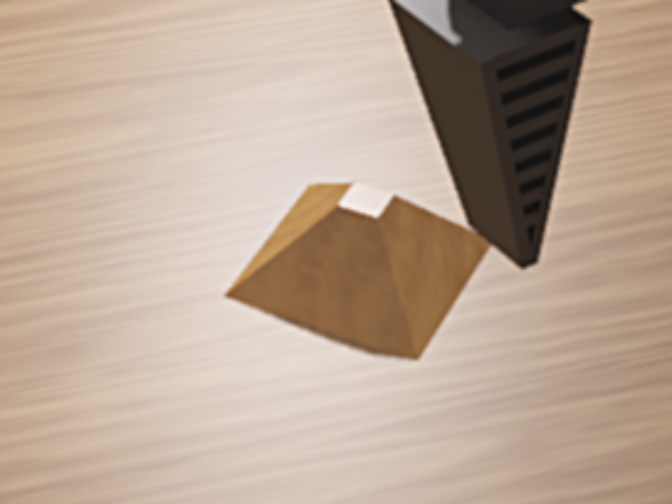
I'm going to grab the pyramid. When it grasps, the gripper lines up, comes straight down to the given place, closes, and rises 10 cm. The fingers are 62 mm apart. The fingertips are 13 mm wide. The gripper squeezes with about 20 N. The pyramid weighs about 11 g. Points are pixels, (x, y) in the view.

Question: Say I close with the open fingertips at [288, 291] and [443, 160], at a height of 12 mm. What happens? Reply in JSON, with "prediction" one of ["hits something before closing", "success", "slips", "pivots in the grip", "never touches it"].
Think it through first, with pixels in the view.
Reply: Way in: clear.
The fingers overlap it by 8 mm from their tips.
They meet a corner or a slope.
That's too steep for friction to hold.
Answer: {"prediction": "slips"}
